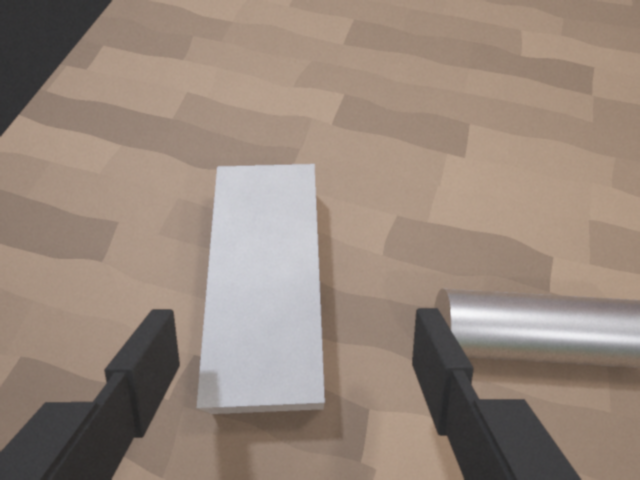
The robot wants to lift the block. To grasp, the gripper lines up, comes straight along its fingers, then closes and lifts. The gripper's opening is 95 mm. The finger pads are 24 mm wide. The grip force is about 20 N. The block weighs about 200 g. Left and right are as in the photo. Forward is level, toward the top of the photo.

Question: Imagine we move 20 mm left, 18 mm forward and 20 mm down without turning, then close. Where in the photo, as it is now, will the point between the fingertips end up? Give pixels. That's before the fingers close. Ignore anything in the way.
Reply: (256, 310)

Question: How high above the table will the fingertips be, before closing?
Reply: 40 mm

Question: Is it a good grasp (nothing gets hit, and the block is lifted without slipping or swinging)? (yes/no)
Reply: no
